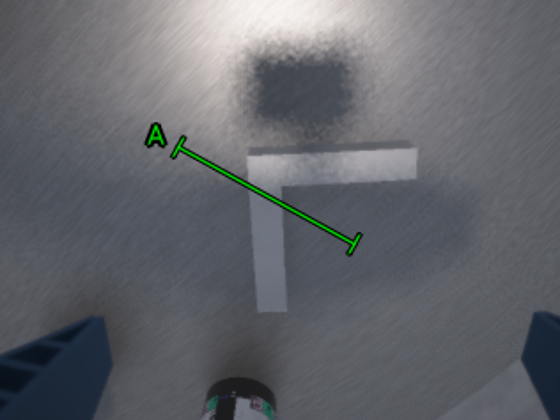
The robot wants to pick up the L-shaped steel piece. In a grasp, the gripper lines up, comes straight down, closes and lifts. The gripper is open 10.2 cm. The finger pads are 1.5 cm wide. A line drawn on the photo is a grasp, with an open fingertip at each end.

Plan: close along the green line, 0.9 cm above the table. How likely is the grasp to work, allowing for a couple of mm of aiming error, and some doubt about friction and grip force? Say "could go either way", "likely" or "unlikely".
likely
